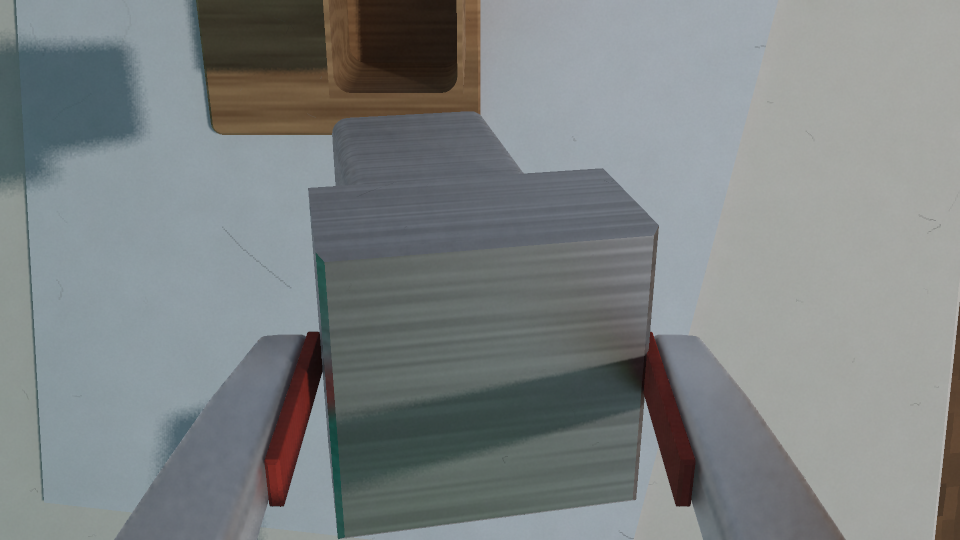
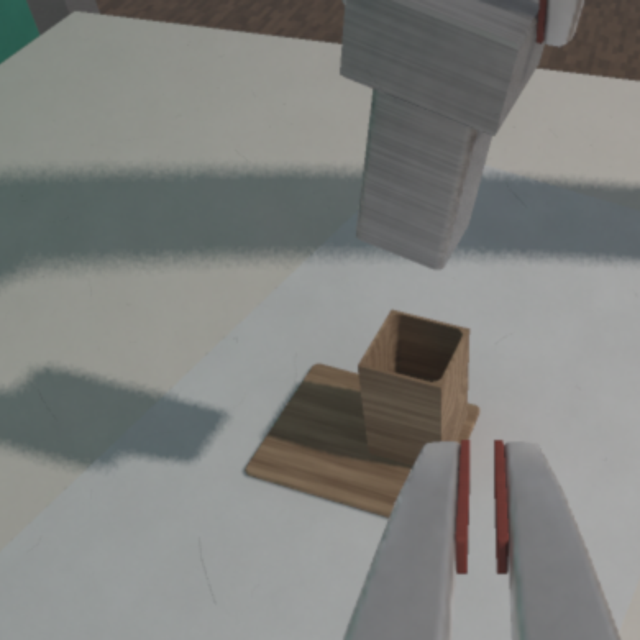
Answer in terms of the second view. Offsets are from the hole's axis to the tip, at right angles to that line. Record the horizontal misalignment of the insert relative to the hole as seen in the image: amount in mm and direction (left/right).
2 mm right

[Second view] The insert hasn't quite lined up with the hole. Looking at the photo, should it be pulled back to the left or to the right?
It should be pulled back to the left.

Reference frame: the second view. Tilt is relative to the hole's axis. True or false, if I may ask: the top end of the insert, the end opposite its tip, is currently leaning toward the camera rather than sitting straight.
True

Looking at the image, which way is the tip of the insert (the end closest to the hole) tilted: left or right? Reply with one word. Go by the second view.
left

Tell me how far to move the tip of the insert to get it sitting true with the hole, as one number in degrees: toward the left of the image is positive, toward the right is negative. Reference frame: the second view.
-11°

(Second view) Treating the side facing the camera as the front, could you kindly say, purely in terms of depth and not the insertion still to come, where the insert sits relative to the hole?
In front of it

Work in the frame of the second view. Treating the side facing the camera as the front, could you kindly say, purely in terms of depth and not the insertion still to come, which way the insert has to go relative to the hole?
Toward the back

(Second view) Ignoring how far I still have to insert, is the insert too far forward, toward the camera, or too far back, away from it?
It's too far forward.
